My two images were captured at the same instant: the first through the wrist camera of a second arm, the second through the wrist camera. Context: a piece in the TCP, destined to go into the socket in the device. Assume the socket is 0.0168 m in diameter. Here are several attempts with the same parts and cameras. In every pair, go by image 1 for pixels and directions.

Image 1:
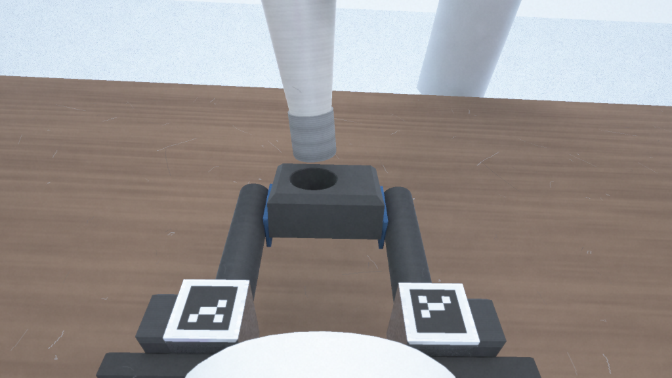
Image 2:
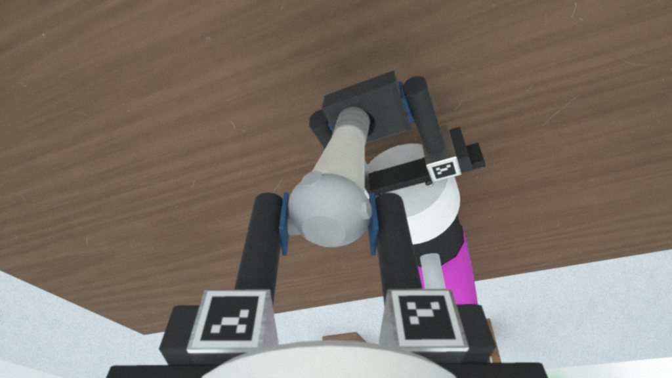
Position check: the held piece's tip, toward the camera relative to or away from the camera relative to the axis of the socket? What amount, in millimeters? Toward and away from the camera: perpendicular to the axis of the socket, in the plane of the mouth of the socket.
away, 7 mm
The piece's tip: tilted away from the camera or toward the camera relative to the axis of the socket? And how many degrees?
toward, 2°
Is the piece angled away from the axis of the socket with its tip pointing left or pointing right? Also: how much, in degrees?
right, 6°

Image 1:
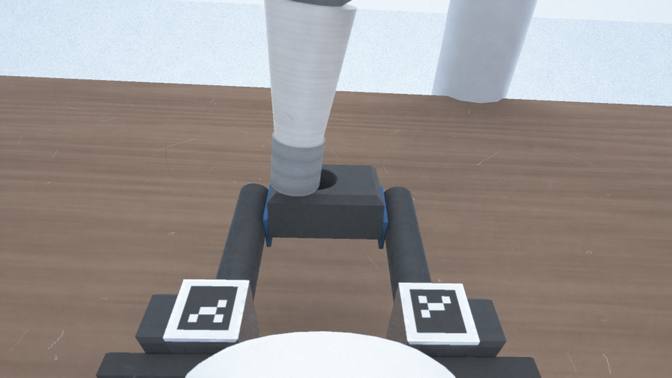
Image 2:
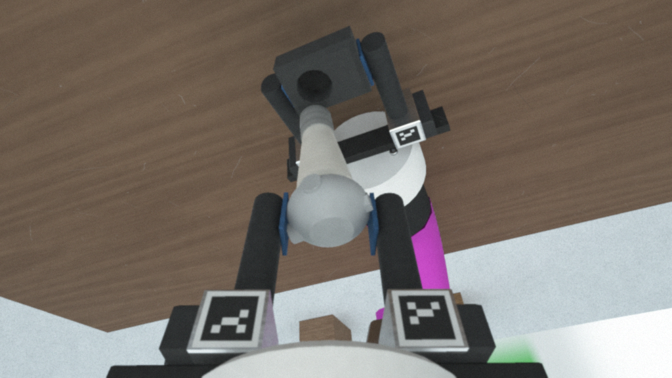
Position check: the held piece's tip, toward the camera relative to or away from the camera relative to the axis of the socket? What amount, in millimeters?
toward, 13 mm
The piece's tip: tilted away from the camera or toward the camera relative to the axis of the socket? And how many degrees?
away, 2°
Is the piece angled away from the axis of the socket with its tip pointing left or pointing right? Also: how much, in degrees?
left, 6°

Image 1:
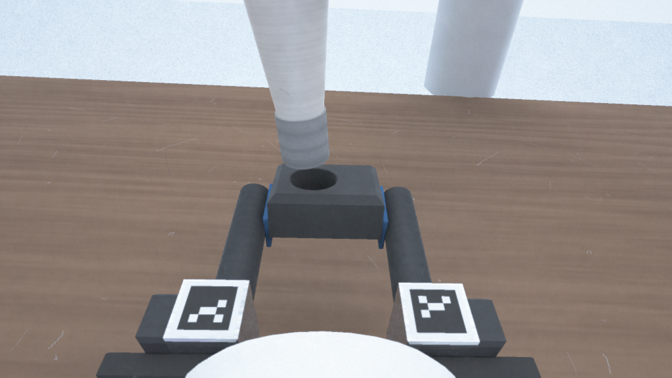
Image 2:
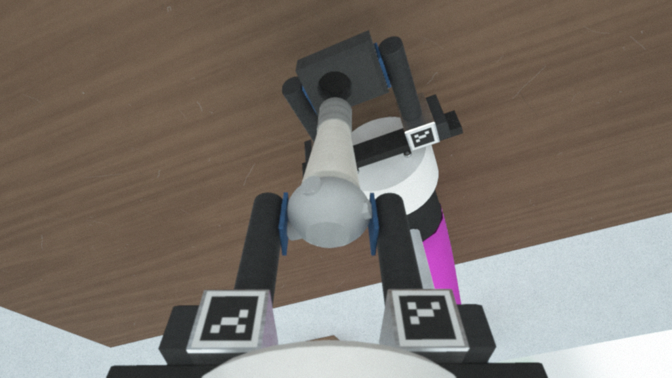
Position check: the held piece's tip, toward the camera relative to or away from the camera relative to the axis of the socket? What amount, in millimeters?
toward, 6 mm
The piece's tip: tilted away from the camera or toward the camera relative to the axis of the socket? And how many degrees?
away, 5°
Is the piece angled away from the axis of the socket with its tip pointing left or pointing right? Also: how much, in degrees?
right, 6°

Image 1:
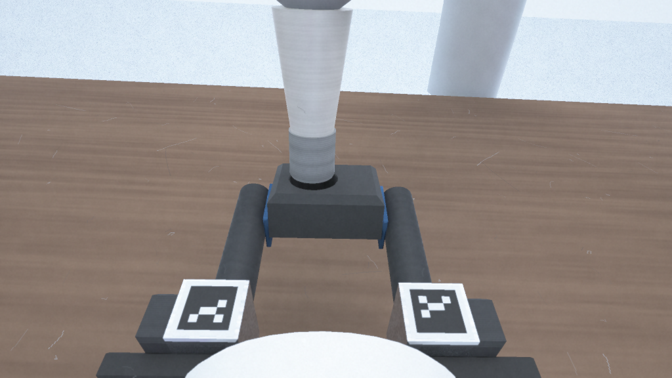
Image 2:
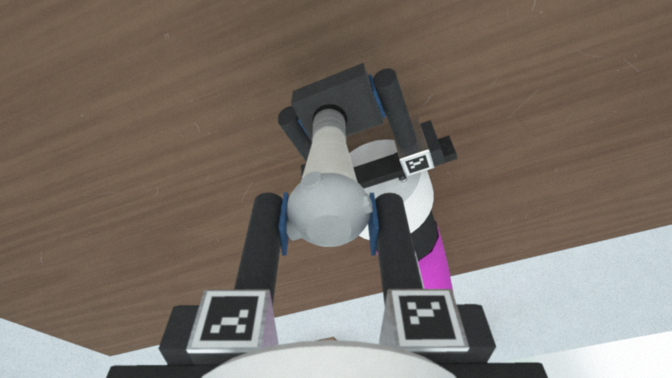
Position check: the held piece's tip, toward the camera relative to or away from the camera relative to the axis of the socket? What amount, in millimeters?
0 mm
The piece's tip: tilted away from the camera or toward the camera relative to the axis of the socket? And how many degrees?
0°
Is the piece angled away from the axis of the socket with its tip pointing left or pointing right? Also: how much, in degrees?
0°

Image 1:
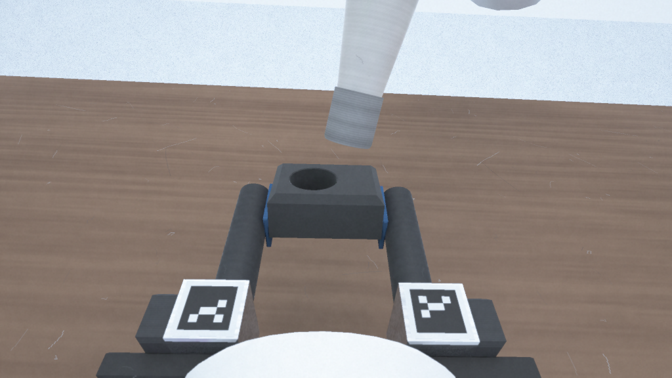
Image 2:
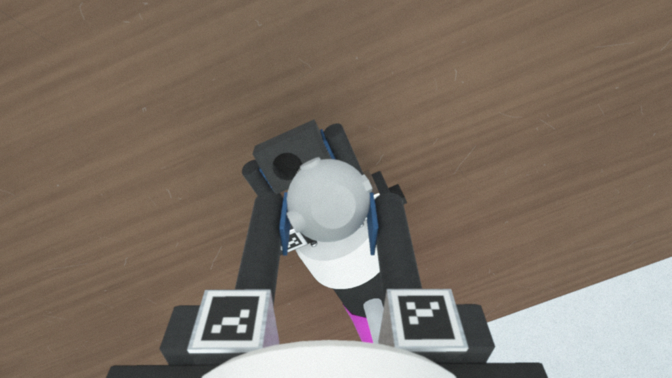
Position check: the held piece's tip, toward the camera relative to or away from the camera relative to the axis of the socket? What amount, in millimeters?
toward, 5 mm
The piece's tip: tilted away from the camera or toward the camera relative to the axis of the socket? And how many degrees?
toward, 14°
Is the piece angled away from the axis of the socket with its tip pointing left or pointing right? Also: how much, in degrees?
left, 11°
